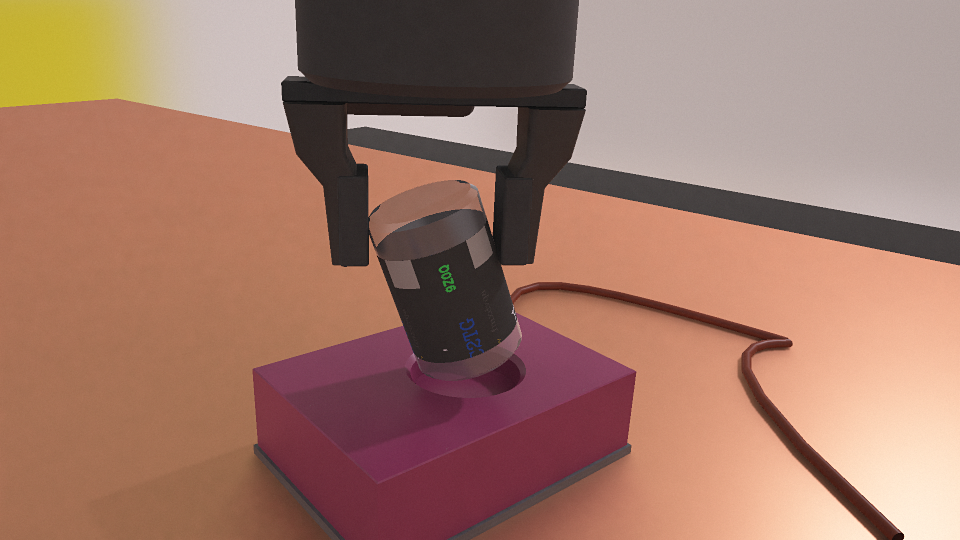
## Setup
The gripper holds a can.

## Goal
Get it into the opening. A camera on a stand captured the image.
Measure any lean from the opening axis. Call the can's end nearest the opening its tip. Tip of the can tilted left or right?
Right
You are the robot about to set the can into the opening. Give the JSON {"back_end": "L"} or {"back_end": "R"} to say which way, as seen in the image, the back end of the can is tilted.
{"back_end": "L"}
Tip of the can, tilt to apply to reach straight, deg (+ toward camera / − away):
4°
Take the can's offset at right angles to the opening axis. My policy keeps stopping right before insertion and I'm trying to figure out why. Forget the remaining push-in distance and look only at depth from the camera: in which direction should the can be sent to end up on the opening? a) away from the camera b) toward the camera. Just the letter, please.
a
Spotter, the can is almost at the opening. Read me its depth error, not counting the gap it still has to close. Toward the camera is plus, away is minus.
+8.4 mm
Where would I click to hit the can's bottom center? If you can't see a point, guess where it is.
(471, 352)
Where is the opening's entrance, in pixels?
(465, 367)
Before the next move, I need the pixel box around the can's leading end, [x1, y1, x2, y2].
[425, 326, 517, 380]
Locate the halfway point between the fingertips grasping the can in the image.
(433, 256)
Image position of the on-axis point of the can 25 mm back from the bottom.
(450, 291)
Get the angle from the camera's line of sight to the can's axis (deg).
61
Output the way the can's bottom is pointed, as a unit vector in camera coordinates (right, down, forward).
[0.28, 0.88, 0.39]
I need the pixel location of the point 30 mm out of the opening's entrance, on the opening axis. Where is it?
(468, 292)
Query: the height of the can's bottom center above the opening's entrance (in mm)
10.4
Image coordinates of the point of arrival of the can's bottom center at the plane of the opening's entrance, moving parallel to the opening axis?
(470, 378)
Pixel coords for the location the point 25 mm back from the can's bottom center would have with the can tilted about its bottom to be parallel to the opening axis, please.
(473, 286)
